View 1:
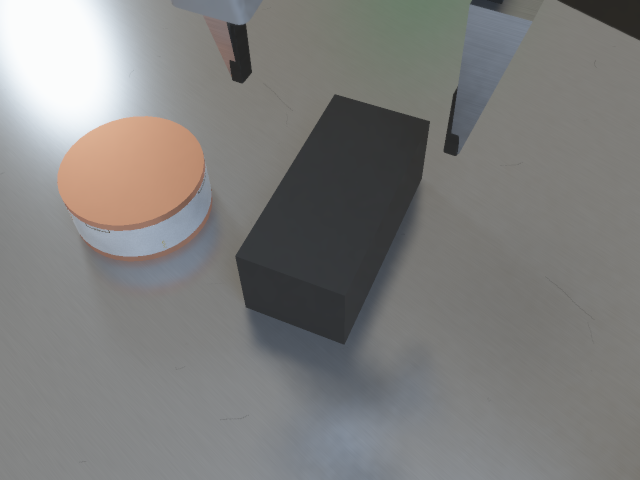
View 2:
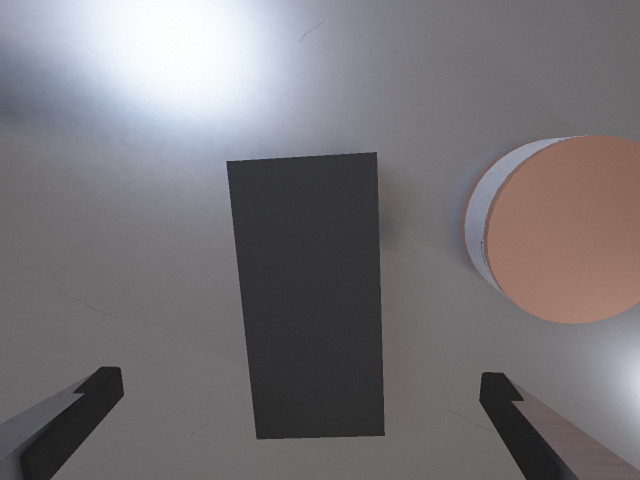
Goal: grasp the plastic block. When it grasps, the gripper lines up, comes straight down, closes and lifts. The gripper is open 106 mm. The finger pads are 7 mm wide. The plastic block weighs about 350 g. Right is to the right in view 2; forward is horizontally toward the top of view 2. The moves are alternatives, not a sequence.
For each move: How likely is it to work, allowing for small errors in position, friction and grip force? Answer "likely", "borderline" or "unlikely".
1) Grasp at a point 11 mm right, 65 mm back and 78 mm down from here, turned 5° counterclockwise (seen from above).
unlikely
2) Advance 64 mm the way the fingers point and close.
likely
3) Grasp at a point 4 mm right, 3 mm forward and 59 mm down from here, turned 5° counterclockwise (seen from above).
likely
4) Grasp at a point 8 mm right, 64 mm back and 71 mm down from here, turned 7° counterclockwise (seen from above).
unlikely
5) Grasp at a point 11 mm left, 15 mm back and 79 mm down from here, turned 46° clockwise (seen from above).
unlikely
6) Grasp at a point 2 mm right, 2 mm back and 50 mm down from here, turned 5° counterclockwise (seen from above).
unlikely
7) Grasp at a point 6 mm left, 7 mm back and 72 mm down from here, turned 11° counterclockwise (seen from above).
likely
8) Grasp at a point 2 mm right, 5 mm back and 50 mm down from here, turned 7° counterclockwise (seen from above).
unlikely
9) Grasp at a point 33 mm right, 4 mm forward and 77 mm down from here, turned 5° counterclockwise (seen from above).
unlikely
